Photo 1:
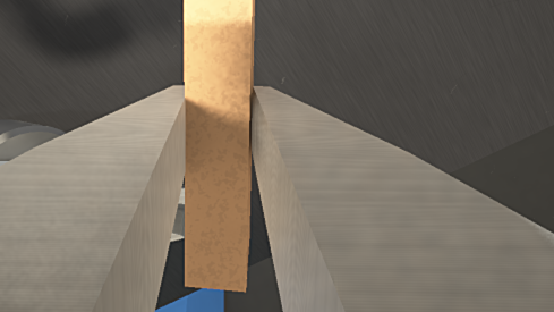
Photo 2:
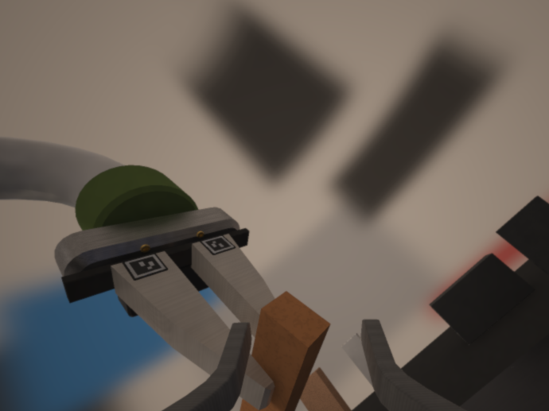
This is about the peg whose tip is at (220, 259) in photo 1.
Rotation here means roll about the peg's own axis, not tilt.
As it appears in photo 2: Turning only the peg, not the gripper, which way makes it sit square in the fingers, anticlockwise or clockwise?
clockwise

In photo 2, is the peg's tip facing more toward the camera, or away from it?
toward
